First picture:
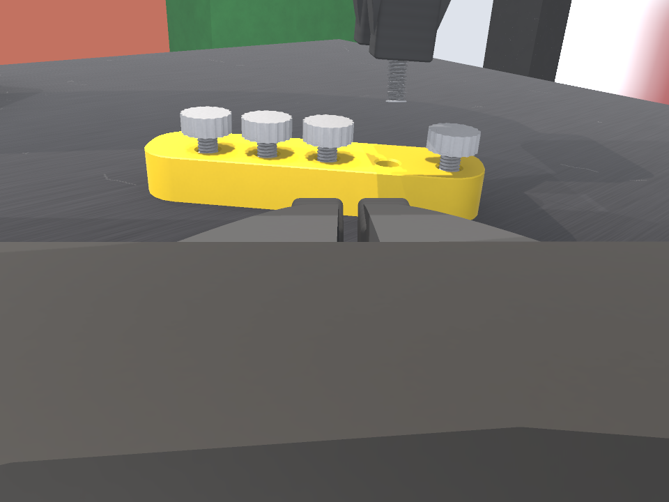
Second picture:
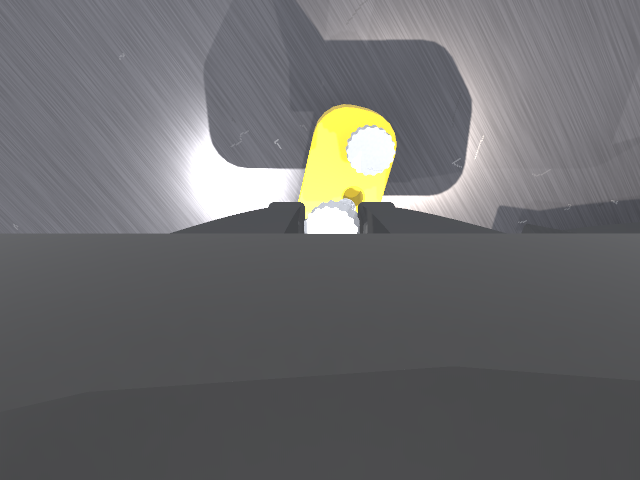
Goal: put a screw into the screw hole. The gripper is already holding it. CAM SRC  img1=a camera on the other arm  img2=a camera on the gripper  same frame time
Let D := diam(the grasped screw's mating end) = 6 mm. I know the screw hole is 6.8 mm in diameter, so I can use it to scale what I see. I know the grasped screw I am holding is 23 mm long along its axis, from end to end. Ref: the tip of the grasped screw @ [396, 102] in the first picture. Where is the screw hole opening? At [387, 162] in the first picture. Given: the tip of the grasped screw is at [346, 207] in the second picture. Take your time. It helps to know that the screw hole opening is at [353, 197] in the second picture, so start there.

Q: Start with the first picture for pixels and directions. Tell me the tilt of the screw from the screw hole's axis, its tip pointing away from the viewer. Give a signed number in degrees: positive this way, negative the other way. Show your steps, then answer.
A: Tip at [396, 102]
10 mm back along its center line: [397, 64]
If it were straight, that would be at [399, 65]
The difference has a component of 1.3 px away from the viewer
At about 0.62 px/mm, that's 1.3 / 0.62 = 2.1 mm
Its rear end leans asin(2.1 / 10) = 12° that way, so its tip points toward the viewer
So: -12
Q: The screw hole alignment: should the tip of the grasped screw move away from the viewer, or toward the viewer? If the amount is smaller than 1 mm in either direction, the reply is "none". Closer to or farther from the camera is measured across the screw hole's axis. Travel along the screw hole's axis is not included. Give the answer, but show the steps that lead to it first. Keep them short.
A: The first picture: tip at [396, 102], screw hole at [387, 162]
The second picture: tip at [346, 207], screw hole at [353, 197]
Let g be the gap along the axis, d the offset away from the first picture's camera, and s the offset to the right in the first picture
s ≈ 0.8 mm
In the first picture it looks 16.8 mm out along the axis: 0.95 g + 0.32 d = 16.8
In the second picture it looks -2.7 mm across the axis (right is positive): -0.88 d + 0.47 s = -2.7
Solving: g = 16.5 mm, d = 3.5 mm
So: Toward
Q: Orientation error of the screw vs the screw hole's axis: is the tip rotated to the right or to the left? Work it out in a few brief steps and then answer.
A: Tip at [396, 102]
10 mm back along its center line: [397, 64]
If it were straight, that would be at [399, 65]
The difference has a component of 1.9 px to the left
At about 3.67 px/mm, that's 1.9 / 3.67 = 0.5 mm
Its rear end leans asin(0.5 / 10) = 3° that way, so its tip points to the right
So: Right
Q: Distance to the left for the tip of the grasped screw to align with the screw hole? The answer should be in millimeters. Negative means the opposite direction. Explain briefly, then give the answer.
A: Tip at [396, 102], screw hole at [387, 162]
Gap along the axis ≈ 16.6 mm
Pushed straight in, it lands at [390, 158]
Its miss has a component of 2.7 px to the right
Scale that way ≈ 3.46 px/mm
Offset = 2.7 / 3.46 = 0.8 mm
So: 0.8
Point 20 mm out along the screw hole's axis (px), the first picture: [394, 92]
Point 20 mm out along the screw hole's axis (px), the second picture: [357, 216]
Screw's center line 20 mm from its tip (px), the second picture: [332, 230]
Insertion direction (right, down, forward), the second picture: [0.01, -0.37, 0.93]
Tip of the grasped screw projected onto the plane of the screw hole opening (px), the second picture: [343, 192]
